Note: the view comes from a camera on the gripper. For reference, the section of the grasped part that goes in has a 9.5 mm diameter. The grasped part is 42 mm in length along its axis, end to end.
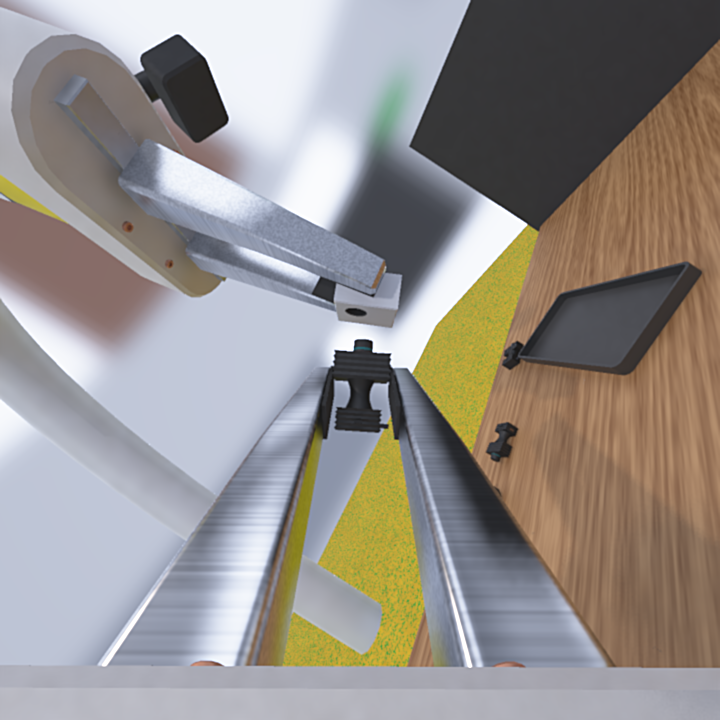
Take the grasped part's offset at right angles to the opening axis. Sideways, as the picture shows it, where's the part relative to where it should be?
Too far right
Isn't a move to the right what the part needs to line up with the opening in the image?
No
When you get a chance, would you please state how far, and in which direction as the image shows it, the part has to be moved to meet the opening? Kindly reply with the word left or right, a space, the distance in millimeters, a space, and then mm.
left 5.7 mm
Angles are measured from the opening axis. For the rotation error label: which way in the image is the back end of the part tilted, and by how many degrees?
Right, 4°
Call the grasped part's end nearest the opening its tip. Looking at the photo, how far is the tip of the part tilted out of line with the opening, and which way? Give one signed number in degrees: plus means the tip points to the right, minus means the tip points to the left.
-4°
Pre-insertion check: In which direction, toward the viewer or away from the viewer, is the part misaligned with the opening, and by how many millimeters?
Toward the viewer, 2.9 mm
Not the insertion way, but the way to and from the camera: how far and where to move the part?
2.9 mm farther from the camera
